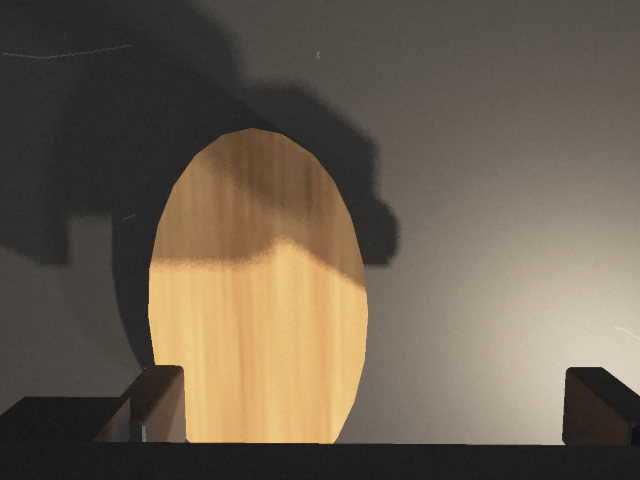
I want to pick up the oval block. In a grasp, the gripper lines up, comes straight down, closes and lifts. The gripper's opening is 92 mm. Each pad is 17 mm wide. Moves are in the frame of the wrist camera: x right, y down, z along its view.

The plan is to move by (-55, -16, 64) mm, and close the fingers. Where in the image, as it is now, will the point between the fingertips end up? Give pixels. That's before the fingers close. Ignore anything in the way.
(201, 309)

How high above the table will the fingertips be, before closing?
8 mm

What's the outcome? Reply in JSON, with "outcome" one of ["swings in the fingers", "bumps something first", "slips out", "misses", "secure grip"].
{"outcome": "bumps something first"}

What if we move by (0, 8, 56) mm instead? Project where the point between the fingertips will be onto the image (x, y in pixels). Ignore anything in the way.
(358, 380)

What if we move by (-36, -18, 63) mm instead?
(255, 303)
